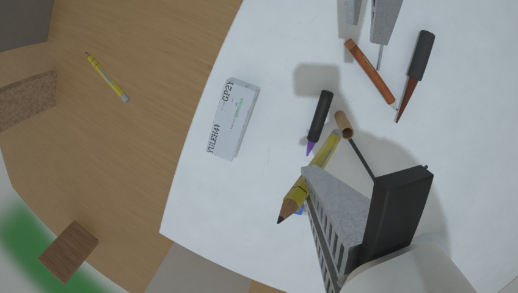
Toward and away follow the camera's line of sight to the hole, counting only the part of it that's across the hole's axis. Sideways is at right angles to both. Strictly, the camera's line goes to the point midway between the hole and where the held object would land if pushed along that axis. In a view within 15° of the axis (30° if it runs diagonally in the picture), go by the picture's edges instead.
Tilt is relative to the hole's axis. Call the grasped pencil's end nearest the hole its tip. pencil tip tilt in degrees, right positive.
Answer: 18

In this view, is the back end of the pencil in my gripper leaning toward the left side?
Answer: Yes

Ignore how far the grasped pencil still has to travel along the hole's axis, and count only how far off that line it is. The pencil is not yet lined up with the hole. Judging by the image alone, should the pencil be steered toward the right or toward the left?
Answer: Toward the right

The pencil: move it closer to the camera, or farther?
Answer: Farther

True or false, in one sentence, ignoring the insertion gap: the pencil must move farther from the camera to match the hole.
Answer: True, it must move farther from the camera.

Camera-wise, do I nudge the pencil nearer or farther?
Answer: farther
